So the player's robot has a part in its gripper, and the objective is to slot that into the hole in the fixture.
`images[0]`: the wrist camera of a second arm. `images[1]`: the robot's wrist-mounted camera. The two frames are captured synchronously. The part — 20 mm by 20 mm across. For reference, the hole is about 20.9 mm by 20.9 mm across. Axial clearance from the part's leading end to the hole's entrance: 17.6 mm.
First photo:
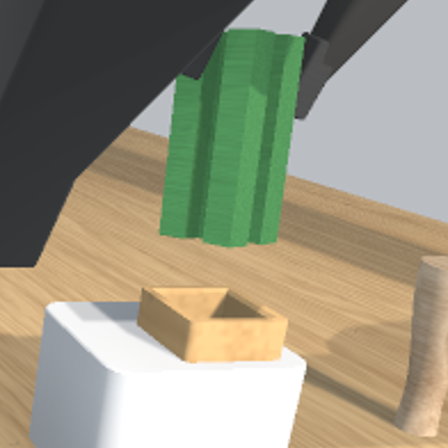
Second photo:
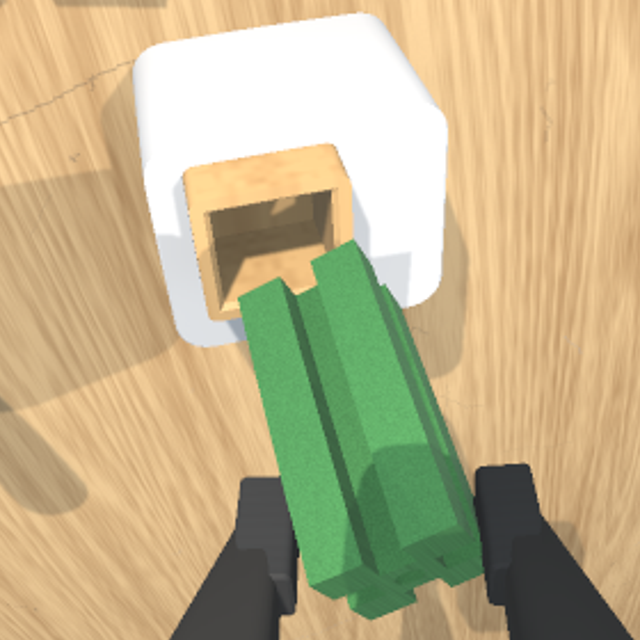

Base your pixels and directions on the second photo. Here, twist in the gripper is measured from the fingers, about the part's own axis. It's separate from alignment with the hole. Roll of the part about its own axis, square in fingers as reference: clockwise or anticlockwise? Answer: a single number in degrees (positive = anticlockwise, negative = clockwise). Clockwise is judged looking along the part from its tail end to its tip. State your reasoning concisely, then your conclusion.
Across its tip, its midline runs from [267, 329] to [378, 274]
Square in the fingers, that would run from [260, 317] to [383, 288]
So it's rolled about 21° anticlockwise
So: 21
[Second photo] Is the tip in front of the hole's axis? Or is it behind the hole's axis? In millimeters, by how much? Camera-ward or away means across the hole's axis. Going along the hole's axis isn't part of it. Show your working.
The second photo: tip at [322, 302], hole at [276, 252]
The first photo: tip at [217, 238], hole at [213, 302]
Let g be the gap along the axis, d the offset away from the second photo's camera, and s the offset to the right in the second photo
s ≈ 4.6 mm
In the second photo it looks 9.7 mm out along the axis: 0.65 g + 0.76 d - 0.02 s = 9.7
In the first photo it looks 15.5 mm out along the axis: 0.96 g + 0.21 d - 0.2 s = 15.5
Solving: g = 17.6 mm, d = -2.1 mm
So: in front, 2.1 mm
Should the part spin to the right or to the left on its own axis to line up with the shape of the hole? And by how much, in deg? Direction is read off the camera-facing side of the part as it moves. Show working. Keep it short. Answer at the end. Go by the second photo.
Across its tip, its midline runs from [267, 329] to [378, 274]
Matched to the hole, that would run from [260, 314] to [383, 290]
So it's rolled about 24° to the left
So: right, 24 deg
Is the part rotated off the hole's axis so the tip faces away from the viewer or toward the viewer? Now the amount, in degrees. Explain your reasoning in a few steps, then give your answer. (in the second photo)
If it were straight, the part would be seen about 45° from end-on
It's seen about 51° from end-on
Its tail end leans 51 - 45 = 6° away from the viewer, so its tip points toward the viewer
So: toward, 6 deg
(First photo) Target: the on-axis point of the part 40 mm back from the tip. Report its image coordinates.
[238, 68]
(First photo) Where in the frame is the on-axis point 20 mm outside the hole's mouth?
[227, 226]
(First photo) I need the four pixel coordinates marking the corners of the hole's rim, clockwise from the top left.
[156, 289], [226, 289], [272, 316], [197, 317]
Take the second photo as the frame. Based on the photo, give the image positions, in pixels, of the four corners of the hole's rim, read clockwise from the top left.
[209, 216], [332, 193], [337, 284], [225, 307]
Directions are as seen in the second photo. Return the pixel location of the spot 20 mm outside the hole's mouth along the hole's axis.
[300, 331]
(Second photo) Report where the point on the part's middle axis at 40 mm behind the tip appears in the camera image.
[393, 525]
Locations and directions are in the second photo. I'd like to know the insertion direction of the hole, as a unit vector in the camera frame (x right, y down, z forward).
[-0.27, -0.64, 0.72]
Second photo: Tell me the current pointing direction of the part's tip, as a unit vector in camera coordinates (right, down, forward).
[-0.27, -0.72, 0.64]
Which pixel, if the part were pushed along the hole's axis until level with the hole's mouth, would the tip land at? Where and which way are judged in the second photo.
[299, 234]
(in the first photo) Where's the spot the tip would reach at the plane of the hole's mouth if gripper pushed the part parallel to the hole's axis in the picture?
[204, 306]
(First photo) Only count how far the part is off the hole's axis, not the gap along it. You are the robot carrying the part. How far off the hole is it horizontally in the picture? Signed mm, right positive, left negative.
-1.9 mm
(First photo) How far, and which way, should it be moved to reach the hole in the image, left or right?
1.9 mm right
